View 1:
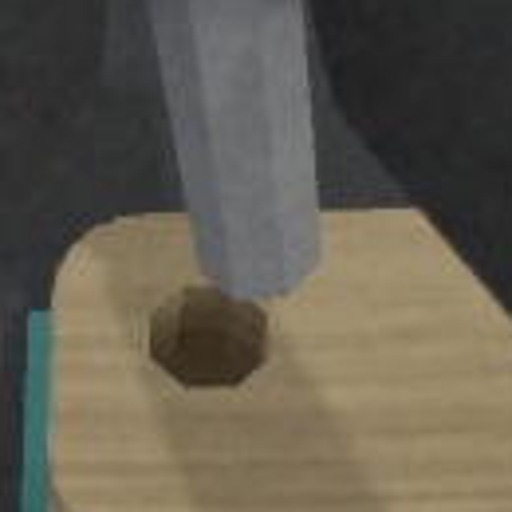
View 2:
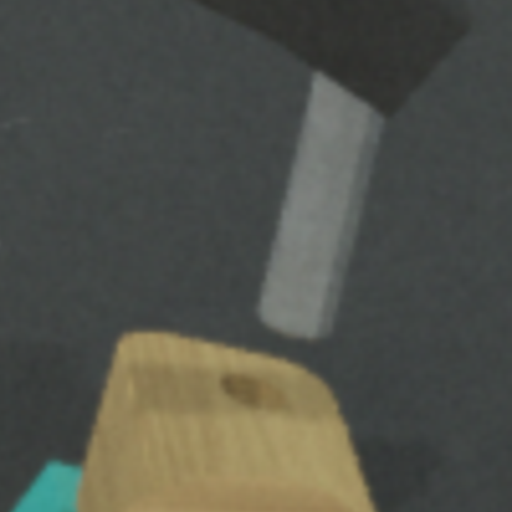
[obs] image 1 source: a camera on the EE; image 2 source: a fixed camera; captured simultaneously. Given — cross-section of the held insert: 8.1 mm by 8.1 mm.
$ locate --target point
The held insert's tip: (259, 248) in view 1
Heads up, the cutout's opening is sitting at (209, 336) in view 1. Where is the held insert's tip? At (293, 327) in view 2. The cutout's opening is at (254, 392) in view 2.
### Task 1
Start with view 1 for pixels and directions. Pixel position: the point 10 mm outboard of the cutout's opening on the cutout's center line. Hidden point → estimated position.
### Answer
(219, 270)
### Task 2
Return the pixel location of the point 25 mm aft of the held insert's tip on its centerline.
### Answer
(232, 40)
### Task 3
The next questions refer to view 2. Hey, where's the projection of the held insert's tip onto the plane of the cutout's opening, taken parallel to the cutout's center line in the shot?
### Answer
(270, 405)
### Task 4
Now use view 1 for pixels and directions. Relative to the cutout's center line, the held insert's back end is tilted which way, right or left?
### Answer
left
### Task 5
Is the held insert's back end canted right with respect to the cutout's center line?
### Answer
no
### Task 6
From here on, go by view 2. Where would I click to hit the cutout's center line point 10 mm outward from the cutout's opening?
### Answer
(276, 316)
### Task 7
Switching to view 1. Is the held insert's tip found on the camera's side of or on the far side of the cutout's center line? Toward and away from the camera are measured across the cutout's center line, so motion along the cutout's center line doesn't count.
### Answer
far side
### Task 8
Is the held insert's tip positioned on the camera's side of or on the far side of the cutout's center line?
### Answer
far side
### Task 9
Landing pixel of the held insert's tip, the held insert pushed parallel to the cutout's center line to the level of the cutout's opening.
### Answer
(246, 317)
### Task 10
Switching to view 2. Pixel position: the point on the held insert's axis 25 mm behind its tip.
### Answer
(342, 124)
